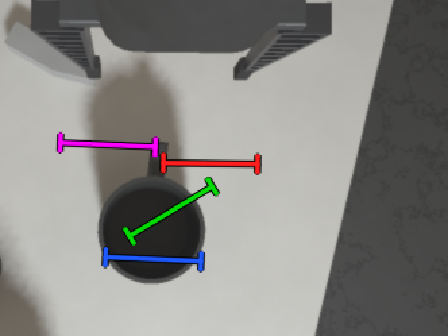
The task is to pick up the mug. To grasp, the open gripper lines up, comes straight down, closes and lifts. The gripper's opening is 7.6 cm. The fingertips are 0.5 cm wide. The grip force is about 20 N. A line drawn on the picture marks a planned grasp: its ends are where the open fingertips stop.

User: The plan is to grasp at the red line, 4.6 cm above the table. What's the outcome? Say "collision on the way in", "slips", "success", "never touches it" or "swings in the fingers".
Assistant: collision on the way in
